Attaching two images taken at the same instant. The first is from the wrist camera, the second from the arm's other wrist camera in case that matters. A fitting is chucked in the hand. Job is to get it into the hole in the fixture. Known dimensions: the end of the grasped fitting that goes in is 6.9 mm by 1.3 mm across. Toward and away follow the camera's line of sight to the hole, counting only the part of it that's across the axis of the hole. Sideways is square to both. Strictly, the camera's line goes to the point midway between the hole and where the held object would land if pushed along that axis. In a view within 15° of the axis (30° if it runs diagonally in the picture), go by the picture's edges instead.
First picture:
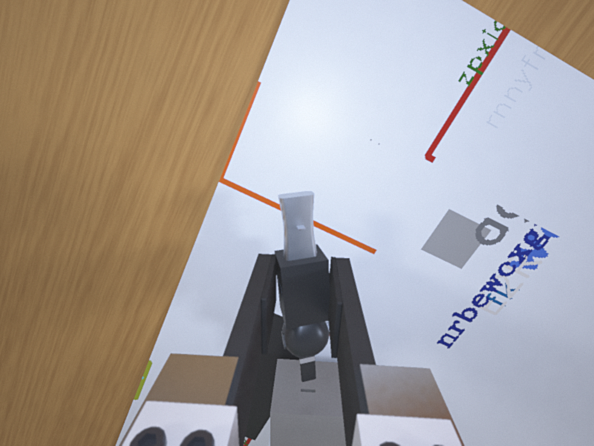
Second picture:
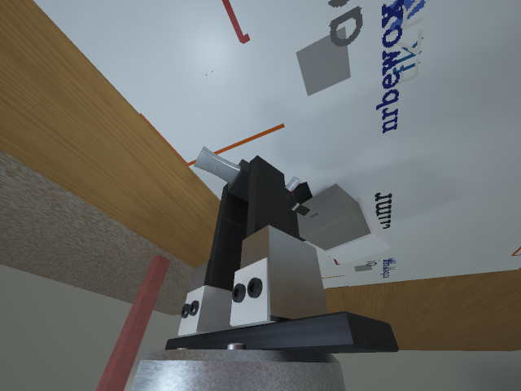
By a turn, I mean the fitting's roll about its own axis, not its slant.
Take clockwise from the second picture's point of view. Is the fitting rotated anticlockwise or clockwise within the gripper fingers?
anticlockwise

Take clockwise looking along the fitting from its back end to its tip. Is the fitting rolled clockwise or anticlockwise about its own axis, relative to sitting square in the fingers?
anticlockwise

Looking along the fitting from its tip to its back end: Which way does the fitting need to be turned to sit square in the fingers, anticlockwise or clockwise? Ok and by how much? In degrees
anticlockwise, 15 degrees
